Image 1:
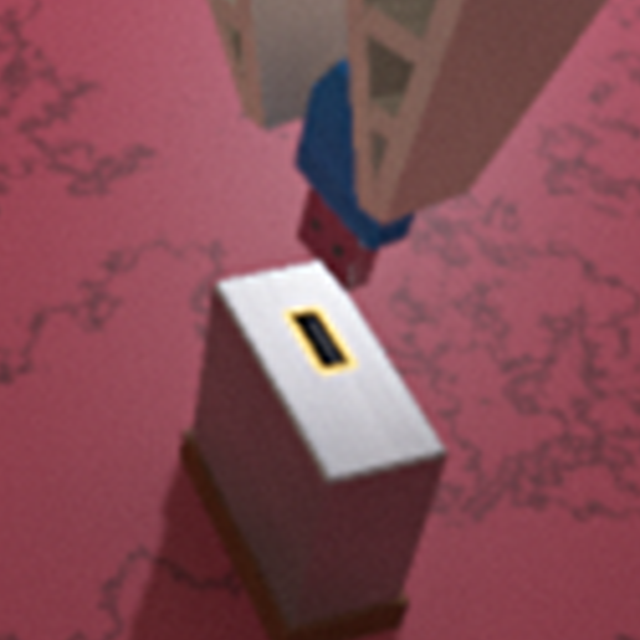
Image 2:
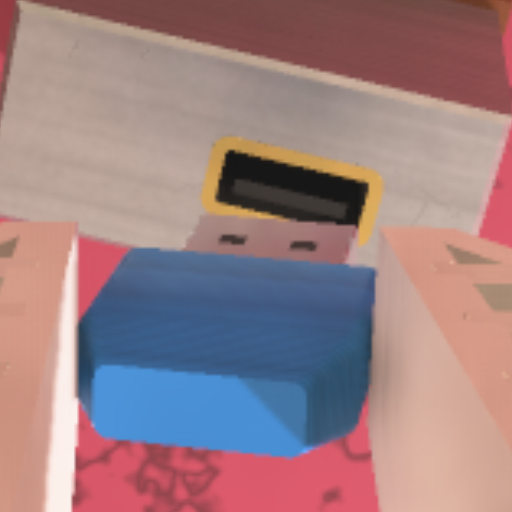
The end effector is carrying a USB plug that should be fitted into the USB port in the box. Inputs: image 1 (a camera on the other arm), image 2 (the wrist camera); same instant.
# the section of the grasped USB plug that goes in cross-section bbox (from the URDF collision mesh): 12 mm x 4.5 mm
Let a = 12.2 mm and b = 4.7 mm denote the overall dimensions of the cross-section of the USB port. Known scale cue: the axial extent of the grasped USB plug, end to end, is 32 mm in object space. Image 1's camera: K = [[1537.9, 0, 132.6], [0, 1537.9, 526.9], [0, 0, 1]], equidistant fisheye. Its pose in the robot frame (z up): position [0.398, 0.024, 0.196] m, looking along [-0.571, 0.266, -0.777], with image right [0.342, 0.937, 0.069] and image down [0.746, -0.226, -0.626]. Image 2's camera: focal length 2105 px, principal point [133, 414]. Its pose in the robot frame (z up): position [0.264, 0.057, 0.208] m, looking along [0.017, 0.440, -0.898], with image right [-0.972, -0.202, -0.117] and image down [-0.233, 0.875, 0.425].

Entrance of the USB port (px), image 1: [319, 338]
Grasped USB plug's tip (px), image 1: [331, 260]
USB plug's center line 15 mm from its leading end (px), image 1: [353, 184]
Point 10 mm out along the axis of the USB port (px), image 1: [330, 288]
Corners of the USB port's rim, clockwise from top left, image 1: [288, 314], [316, 308], [351, 364], [322, 370]
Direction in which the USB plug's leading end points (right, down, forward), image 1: [-0.10, 0.54, 0.83]
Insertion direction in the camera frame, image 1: [-0.07, 0.63, 0.78]
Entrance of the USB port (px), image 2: [291, 192]
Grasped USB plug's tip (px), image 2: [279, 246]
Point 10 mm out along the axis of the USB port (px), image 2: [285, 234]
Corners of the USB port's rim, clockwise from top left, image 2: [226, 148], [370, 183], [356, 235], [214, 201]
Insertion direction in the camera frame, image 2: [0.12, -0.42, 0.90]
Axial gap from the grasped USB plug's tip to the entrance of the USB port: 15.9 mm
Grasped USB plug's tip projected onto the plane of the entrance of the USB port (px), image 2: [289, 178]
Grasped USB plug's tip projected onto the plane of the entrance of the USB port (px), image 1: [314, 342]
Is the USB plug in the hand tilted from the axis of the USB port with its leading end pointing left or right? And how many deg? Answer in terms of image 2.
Right, 6.1°
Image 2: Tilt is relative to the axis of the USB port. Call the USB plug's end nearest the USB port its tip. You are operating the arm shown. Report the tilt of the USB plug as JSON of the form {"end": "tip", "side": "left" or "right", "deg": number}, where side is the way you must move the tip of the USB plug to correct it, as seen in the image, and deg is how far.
{"end": "tip", "side": "left", "deg": 6.1}
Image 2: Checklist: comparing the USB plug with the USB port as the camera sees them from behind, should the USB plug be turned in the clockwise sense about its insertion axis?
Yes
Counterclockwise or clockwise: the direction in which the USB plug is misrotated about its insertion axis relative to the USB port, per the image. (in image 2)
counterclockwise
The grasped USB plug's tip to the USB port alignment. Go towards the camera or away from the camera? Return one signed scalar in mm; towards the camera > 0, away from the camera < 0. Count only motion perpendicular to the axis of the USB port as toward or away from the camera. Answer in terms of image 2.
-1.1
